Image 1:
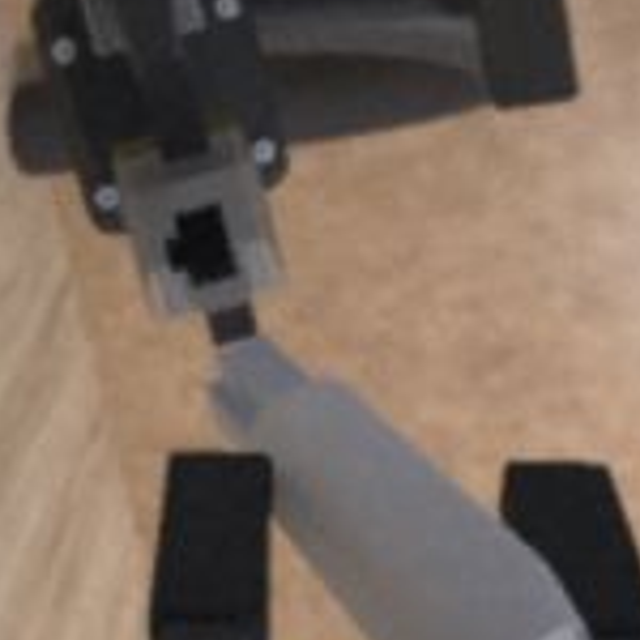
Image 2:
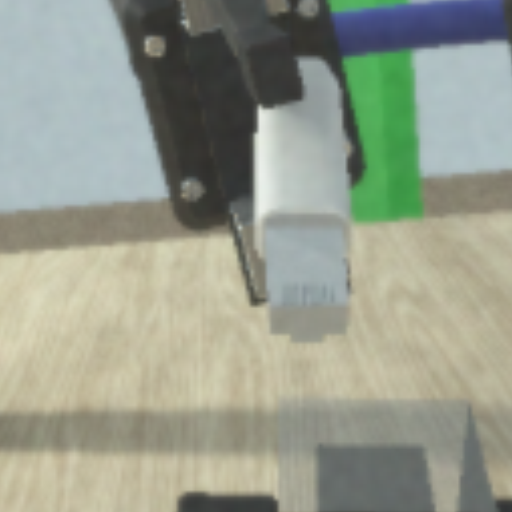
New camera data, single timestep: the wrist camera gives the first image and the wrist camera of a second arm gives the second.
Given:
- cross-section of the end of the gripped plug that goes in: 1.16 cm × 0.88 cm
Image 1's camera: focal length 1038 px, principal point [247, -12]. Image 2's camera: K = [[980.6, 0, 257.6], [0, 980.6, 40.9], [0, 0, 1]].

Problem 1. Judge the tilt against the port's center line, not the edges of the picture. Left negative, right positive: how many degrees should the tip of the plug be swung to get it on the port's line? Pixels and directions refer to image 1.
16°
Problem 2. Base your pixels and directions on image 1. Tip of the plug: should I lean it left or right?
Right.
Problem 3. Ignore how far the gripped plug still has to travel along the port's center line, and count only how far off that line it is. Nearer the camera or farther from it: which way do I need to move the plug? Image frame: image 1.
Nearer the camera.
